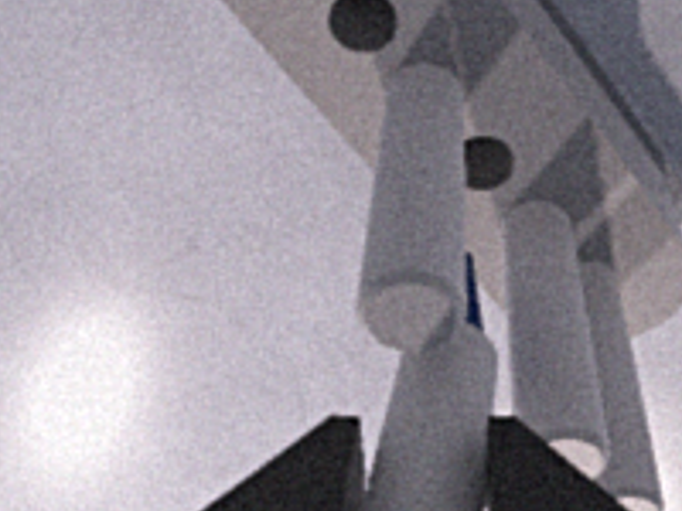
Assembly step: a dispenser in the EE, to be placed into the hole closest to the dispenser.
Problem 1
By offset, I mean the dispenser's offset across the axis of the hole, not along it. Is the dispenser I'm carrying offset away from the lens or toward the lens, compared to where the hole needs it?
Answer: It's offset away from the lens.
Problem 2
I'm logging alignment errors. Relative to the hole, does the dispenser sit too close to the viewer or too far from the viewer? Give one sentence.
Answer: It sits too far from the viewer.
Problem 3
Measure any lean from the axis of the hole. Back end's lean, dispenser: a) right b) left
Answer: b
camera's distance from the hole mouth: 13.7 cm
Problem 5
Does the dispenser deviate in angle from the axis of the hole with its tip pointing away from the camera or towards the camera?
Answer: away
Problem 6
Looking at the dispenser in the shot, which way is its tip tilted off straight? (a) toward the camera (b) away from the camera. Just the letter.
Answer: b
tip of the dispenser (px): [466, 257]
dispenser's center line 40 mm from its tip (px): [434, 445]
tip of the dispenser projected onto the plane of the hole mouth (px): [465, 193]
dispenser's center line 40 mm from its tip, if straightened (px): [470, 488]
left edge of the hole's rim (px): [449, 164]
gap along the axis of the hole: 15.9 mm
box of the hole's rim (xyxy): [449, 135, 515, 191]
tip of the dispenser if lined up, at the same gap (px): [485, 226]
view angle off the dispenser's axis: 29 degrees
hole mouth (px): [482, 163]
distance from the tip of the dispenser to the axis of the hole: 5.8 mm
